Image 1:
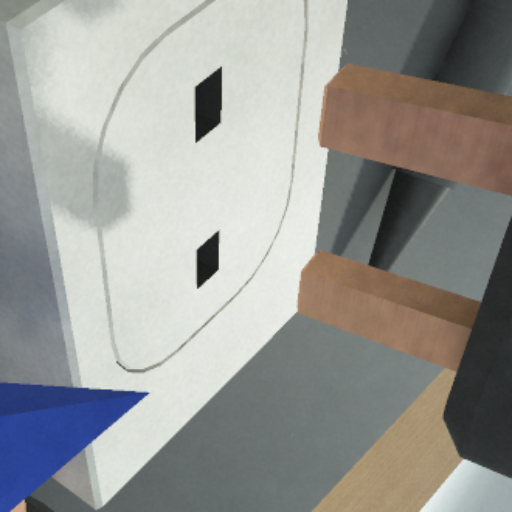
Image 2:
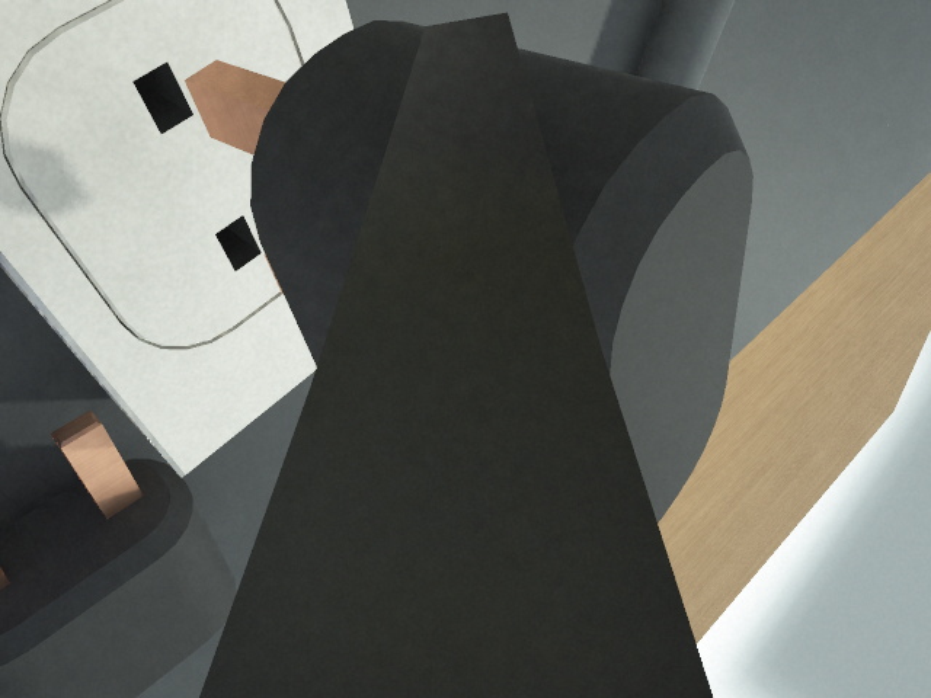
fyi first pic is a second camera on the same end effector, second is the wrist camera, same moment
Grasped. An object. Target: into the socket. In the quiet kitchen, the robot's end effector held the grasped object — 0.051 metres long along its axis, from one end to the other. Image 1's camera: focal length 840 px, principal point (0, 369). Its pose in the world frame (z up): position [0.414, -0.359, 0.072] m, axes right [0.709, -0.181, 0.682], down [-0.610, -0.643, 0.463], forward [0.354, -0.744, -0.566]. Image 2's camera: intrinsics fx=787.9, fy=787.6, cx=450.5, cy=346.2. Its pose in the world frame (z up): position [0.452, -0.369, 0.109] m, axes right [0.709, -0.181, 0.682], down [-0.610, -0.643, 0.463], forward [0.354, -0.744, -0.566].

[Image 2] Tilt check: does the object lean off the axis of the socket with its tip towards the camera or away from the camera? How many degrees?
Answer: Towards, 3°

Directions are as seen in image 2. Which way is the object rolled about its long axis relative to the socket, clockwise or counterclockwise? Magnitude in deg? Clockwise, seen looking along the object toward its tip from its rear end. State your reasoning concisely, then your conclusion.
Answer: Across its tip, its midline runs from (236, 198) to (263, 178)
Matched to the socket, that would run from (236, 199) to (263, 177)
So it's rolled about 1° clockwise
Answer: Clockwise, 1°

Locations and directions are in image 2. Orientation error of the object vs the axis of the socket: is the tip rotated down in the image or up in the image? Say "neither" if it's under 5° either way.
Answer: Down

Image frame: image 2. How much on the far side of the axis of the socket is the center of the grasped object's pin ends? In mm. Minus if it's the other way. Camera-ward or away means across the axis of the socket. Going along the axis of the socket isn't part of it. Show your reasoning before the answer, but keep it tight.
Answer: Image 2: tip at (249, 188), socket at (204, 177)
Image 1: tip at (315, 200), socket at (208, 189)
Let g be the gap along the axis, d the offset away from image 2's camera, and s the offset downward in image 2
s ≈ -1.8 mm
In image 2 it looks 4.4 mm out along the axis: 0.57 g + 0.82 d + 0.01 s = 4.4
In image 1 it looks 10.3 mm out along the axis: 0.88 g + 0.45 d - 0.15 s = 10.3
Solving: g = 13.4 mm, d = -3.9 mm
Answer: -3.9

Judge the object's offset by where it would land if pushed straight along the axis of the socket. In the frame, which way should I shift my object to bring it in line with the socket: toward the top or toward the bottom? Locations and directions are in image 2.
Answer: bottom
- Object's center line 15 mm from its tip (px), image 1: (470, 246)
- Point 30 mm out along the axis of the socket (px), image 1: (468, 297)
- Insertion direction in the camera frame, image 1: [-0.68, -0.46, 0.57]
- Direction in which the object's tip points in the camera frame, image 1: [-0.76, -0.39, 0.52]
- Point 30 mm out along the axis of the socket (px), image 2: (354, 279)
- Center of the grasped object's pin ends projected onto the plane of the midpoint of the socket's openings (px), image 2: (188, 148)
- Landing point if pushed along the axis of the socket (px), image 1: (207, 158)

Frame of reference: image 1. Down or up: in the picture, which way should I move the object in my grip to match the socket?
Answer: down

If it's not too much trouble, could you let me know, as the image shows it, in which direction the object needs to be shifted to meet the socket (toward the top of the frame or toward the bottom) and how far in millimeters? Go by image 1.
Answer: Toward the bottom of the frame, 3.1 mm
